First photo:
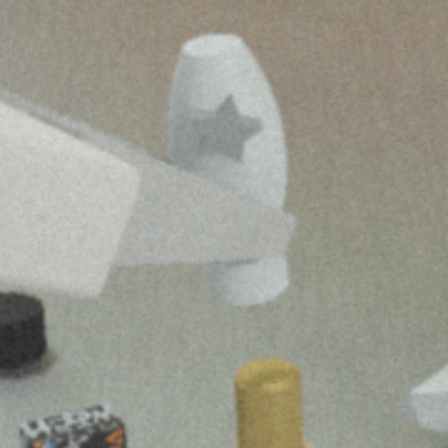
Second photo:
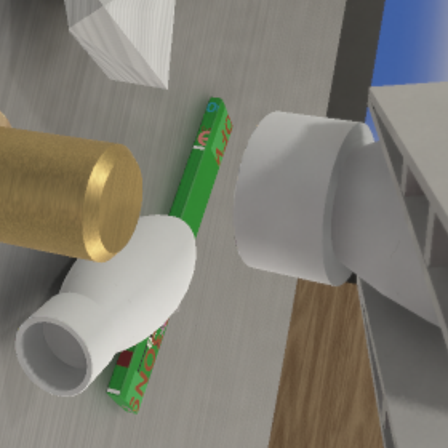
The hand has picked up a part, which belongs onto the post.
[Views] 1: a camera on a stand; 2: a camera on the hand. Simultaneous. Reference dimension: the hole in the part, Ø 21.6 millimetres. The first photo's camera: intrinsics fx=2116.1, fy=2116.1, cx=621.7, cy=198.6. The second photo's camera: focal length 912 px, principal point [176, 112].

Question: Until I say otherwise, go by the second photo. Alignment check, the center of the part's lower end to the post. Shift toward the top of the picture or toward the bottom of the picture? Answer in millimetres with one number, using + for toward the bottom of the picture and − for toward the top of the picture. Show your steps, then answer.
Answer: Leading end at [266, 189], post at [121, 204]
Gap along the axis ≈ 27.0 mm
Pushed straight on, it lands at [117, 165]
Its miss has a component of 37.9 px toward the top of the picture
Scale that way ≈ 5.74 px/mm
Offset = 37.9 / 5.74 = 6.6 mm
So: 6.6

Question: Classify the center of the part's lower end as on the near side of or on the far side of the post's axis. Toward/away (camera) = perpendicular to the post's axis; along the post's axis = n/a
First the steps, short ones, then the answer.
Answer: The second photo: leading end at [266, 189], post at [121, 204]
The first photo: leading end at [248, 287], post at [267, 370]
Let g be the gap along the axis, d the offset away from the second photo's camera, and s the offset downward in the second photo
s ≈ -6.6 mm
In the second photo it looks 22.5 mm out along the axis: 0.91 g + 0.42 d + 0.01 s = 22.5
In the first photo it looks -5.0 mm across the axis (right is positive): 1.0 d + 0.09 s = -5.0
Solving: g = 26.8 mm, d = -4.4 mm
So: near side

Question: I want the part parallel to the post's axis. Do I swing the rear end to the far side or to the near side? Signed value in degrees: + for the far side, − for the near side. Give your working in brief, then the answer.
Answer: If it were straight, the part would be seen about 74° from end-on
It's seen about 68° from end-on
Its rear end leans 74 - 68 = 6° to the near side, so its leading end points to the far side
So: 6
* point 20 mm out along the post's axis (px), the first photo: [265, 314]
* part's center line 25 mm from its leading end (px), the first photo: [237, 216]
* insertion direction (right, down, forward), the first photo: [-0.03, 0.92, 0.40]
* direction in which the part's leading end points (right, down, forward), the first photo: [0.05, 0.90, 0.44]
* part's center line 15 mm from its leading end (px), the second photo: [355, 205]
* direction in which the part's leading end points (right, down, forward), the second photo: [-0.87, -0.12, 0.47]
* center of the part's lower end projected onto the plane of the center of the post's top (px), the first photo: [251, 362]

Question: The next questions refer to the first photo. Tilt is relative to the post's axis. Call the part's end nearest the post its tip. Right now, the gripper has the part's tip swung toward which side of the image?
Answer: Right

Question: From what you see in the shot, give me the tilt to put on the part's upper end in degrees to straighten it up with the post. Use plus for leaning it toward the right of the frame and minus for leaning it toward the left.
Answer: 5°

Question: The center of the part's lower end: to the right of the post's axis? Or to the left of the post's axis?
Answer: left

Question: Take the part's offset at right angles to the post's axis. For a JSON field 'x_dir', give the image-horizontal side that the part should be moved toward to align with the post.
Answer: right
